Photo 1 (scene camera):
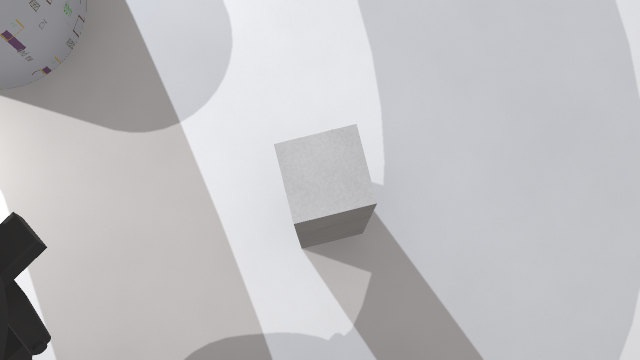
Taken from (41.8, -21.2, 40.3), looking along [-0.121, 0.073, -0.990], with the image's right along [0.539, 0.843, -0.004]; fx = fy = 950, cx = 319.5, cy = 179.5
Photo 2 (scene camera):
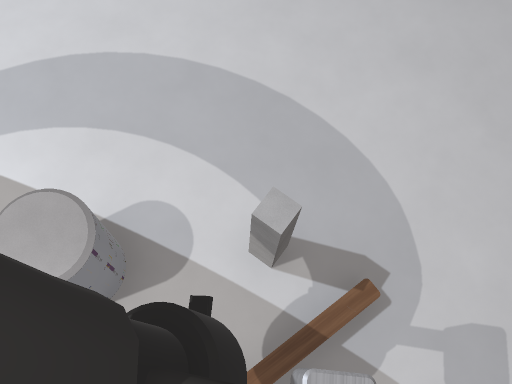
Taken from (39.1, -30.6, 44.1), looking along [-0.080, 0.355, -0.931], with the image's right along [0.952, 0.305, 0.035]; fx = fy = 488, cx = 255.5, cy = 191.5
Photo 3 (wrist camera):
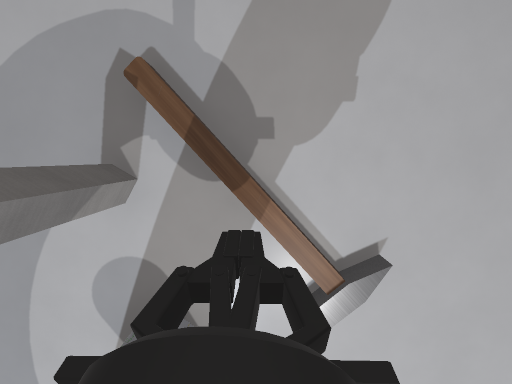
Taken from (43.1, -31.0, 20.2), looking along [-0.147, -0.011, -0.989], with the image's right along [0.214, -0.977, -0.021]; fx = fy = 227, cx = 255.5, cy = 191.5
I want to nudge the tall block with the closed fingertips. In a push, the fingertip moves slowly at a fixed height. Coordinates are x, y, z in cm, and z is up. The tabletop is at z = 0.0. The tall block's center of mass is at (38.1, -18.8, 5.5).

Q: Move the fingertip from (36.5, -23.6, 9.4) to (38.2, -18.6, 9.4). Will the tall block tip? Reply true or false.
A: true
